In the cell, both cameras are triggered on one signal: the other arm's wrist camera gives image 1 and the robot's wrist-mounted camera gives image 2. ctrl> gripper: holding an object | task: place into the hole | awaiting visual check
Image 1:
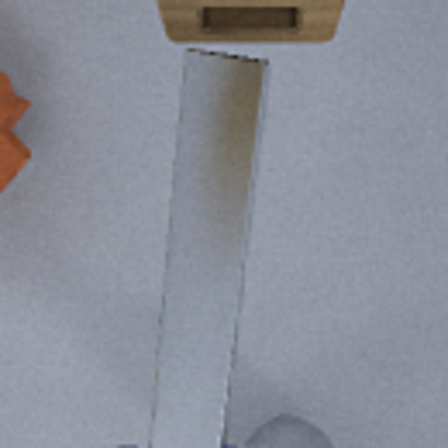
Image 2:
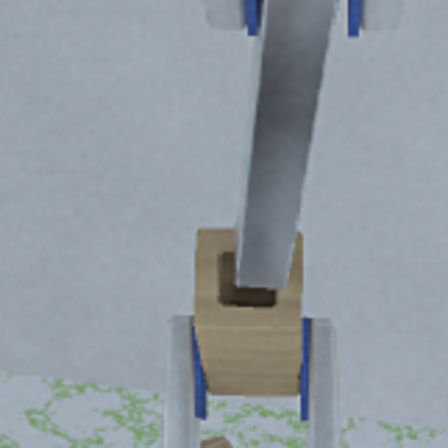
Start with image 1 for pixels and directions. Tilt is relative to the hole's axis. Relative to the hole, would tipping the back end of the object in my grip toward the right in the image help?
Yes
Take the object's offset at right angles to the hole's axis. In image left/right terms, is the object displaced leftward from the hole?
Yes
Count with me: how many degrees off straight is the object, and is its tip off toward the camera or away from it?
8 degrees, toward the camera.
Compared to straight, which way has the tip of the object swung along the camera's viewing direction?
Toward the camera
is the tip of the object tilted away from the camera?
no
